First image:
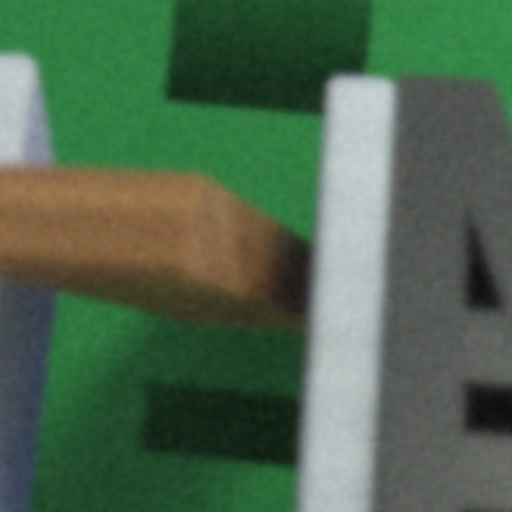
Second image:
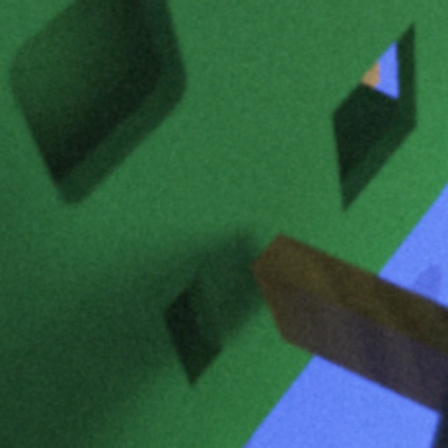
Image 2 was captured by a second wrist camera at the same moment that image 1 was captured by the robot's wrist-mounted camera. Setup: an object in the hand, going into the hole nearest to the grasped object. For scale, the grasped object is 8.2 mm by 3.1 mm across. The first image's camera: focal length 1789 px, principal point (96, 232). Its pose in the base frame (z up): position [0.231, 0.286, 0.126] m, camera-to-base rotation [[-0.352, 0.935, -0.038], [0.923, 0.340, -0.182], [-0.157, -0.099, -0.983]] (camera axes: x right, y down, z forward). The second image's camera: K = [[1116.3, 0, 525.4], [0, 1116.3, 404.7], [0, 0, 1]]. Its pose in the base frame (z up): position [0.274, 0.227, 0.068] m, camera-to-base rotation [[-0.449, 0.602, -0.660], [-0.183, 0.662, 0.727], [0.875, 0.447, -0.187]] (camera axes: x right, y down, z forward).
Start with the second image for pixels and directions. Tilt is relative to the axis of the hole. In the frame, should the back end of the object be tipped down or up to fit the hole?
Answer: down

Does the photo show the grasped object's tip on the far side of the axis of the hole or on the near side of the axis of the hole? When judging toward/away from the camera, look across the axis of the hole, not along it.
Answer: far side

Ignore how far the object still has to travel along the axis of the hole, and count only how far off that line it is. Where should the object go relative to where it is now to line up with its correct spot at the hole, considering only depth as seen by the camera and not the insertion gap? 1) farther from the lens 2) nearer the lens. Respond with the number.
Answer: 2

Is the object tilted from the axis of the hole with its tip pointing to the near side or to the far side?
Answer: far side

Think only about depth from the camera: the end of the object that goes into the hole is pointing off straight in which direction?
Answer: Away from the camera
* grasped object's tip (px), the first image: (274, 297)
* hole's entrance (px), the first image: (226, 424)
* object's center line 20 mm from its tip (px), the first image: (188, 265)
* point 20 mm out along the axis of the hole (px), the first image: (183, 427)
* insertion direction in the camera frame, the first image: [0.16, 0.10, 0.98]
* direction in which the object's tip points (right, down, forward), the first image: [0.26, 0.10, 0.96]
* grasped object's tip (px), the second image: (276, 286)
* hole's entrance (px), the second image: (194, 333)
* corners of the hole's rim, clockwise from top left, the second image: (199, 272), (223, 349), (190, 389), (161, 314)
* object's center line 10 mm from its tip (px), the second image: (402, 343)
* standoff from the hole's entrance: 1.3 mm
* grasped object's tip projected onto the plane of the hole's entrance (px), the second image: (260, 277)
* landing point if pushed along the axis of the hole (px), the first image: (275, 299)

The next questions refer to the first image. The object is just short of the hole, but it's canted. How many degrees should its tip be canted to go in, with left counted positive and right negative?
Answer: +6°

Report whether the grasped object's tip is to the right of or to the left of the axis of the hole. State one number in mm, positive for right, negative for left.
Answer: +2.6

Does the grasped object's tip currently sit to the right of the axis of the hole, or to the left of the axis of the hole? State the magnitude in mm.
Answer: 2.6 mm right
